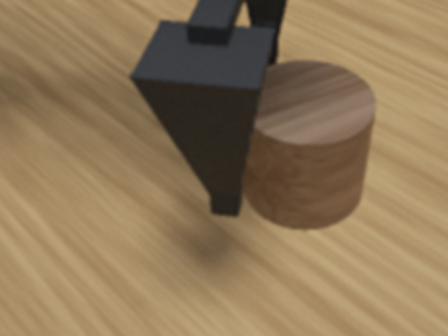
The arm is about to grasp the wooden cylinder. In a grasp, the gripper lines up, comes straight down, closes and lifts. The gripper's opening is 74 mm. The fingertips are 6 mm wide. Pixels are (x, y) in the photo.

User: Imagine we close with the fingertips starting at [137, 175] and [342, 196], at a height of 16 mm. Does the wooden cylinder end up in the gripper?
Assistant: No.
